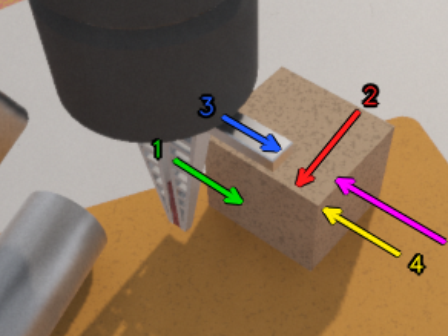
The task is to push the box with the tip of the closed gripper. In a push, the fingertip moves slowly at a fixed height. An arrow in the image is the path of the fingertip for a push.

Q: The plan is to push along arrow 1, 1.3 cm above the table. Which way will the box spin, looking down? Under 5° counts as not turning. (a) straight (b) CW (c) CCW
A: c
